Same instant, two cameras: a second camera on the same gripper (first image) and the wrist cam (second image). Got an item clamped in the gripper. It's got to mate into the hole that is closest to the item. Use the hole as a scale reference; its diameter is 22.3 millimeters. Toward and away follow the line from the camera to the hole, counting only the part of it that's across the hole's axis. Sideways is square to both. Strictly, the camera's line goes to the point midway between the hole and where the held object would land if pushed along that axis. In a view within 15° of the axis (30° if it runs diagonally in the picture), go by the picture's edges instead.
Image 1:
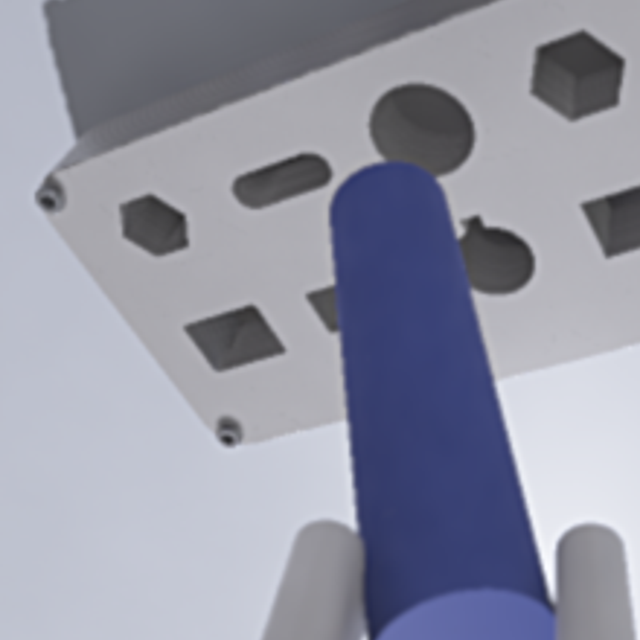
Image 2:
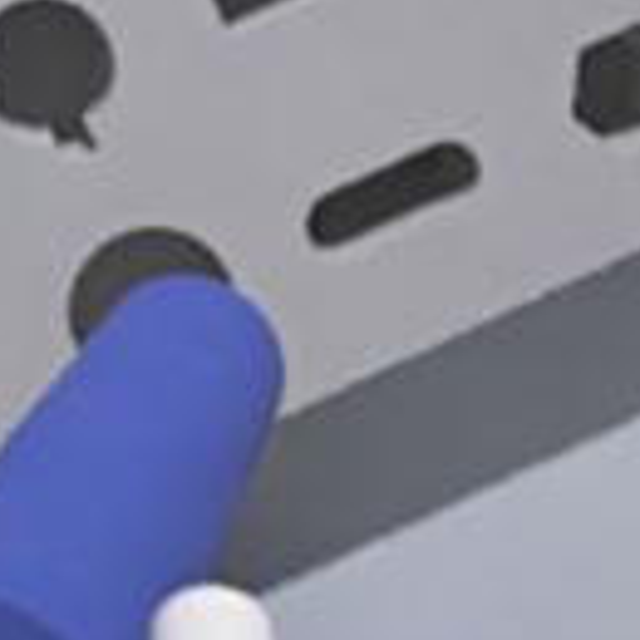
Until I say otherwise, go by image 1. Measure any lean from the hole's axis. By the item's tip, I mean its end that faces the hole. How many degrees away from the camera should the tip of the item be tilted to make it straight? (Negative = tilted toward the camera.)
-8°

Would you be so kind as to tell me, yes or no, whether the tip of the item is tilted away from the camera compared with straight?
Yes
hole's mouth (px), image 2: (152, 311)
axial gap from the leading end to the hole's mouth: 30.1 mm
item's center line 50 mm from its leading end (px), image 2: (98, 522)
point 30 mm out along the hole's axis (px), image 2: (188, 371)
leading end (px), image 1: (389, 213)

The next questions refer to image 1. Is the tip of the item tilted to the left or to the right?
The tip is tilted to the left.

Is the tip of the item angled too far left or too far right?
Too far left
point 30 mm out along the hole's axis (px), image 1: (389, 212)
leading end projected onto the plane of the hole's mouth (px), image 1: (421, 132)
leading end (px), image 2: (189, 370)
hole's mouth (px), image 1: (421, 131)
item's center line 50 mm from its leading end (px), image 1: (421, 396)
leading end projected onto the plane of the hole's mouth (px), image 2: (153, 310)

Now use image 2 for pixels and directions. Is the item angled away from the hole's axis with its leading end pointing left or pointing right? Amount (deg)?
right, 16°

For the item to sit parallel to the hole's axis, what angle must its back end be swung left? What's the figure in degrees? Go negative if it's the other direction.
-16
